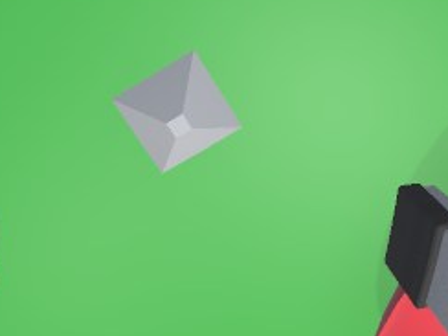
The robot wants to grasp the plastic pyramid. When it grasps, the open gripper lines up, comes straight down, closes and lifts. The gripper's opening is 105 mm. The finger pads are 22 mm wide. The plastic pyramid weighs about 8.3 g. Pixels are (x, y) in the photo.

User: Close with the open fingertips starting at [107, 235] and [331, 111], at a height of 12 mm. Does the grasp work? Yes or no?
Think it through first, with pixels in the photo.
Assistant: Way in: clear.
Between the pads: nothing. They close 10 mm short of it.
Answer: No
